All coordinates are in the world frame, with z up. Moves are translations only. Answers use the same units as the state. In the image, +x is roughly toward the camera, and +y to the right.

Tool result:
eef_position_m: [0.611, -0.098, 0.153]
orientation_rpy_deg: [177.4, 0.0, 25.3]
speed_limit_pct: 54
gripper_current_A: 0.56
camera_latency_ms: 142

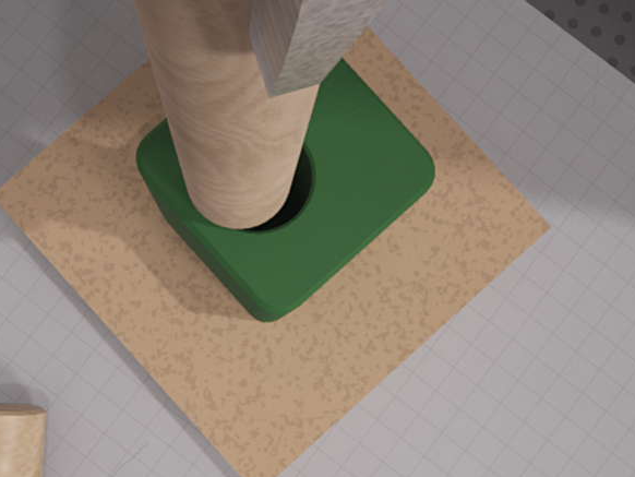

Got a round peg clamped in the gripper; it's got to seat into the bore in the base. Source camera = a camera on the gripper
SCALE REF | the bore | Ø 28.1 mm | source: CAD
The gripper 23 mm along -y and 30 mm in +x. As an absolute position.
[0.641, -0.121, 0.153]
